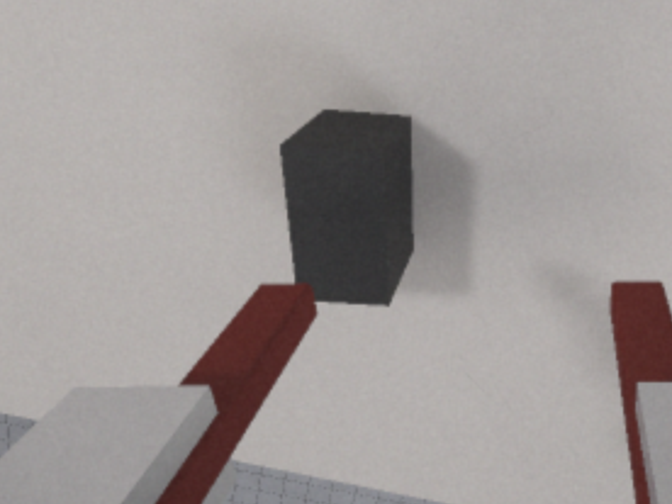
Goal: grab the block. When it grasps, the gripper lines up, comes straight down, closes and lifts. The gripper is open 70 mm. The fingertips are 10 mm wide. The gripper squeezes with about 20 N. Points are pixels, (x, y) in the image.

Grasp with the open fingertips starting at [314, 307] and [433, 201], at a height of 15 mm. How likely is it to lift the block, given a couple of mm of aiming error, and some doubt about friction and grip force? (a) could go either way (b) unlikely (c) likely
b
